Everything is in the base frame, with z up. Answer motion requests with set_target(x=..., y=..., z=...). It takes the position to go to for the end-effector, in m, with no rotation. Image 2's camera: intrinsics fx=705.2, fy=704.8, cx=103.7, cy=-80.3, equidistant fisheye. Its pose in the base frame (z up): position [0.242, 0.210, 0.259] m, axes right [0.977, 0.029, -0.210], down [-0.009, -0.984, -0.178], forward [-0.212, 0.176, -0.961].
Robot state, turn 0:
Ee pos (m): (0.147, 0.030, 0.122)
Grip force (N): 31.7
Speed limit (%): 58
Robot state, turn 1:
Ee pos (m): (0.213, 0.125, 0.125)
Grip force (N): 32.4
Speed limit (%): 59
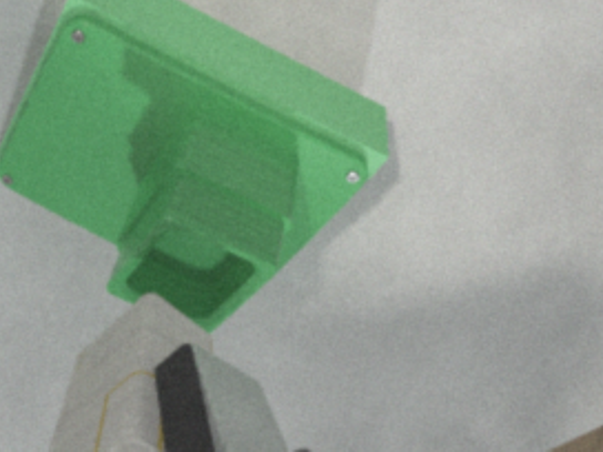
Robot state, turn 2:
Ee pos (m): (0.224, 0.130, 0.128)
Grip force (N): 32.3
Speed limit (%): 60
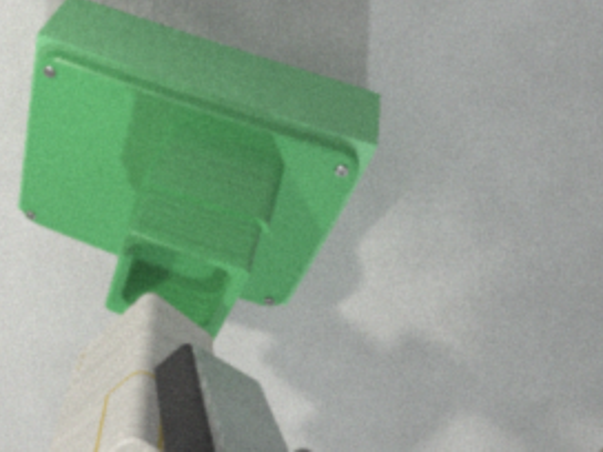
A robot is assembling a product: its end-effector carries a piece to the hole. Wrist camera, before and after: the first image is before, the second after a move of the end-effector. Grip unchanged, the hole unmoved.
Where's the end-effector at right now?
(0.224, 0.130, 0.128)

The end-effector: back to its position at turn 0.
set_target(x=0.147, y=0.030, z=0.122)

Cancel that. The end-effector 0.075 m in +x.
set_target(x=0.299, y=0.130, z=0.128)
